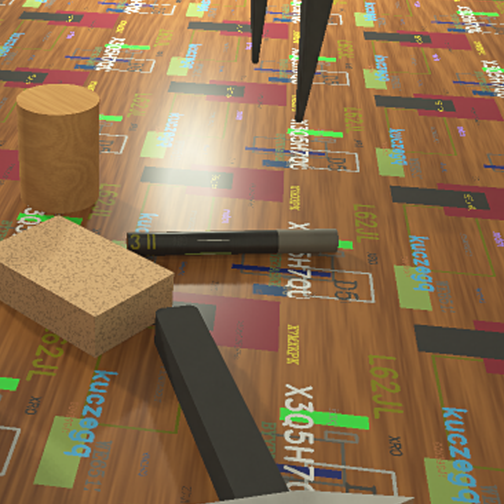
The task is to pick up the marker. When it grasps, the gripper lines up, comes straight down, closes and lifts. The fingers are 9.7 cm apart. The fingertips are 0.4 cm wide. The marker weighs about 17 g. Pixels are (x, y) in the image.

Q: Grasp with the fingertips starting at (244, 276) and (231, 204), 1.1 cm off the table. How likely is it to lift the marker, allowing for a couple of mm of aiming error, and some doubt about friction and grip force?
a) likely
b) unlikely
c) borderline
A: c
